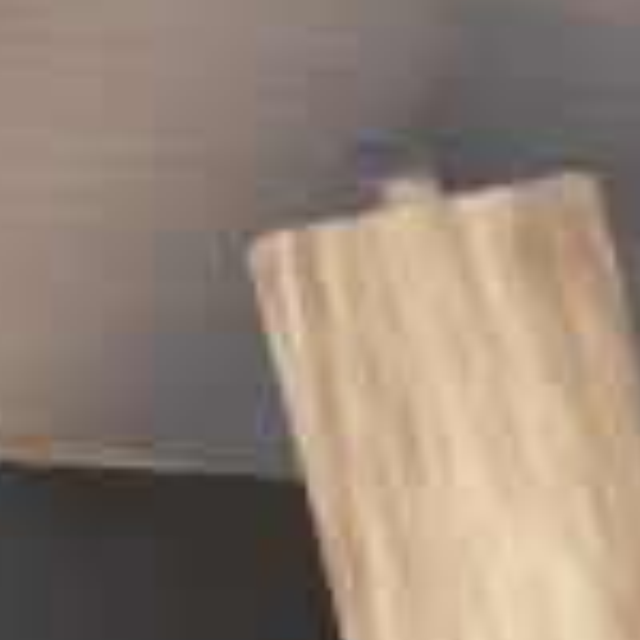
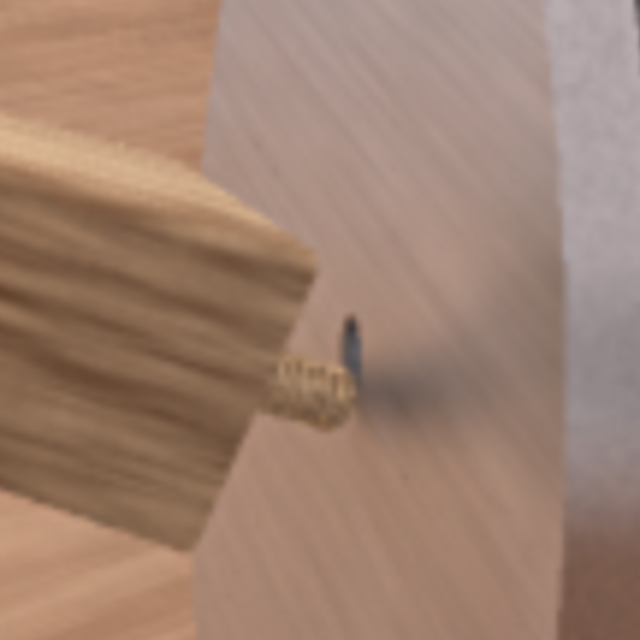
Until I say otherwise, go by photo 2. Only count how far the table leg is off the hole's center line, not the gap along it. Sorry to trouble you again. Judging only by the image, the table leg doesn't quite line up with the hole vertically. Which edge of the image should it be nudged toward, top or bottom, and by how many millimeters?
Top, 3.9 mm
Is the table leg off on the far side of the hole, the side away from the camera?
No
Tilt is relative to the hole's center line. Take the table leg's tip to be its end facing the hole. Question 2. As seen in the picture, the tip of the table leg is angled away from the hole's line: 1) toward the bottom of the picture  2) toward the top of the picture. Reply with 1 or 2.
1
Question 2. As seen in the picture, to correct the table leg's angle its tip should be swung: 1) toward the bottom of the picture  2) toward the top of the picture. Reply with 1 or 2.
2
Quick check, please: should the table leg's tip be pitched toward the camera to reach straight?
Yes
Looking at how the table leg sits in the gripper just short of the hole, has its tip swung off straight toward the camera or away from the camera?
Its tip has swung 24° away from the camera.
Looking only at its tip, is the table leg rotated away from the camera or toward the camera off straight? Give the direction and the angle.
Away from the camera, 24°
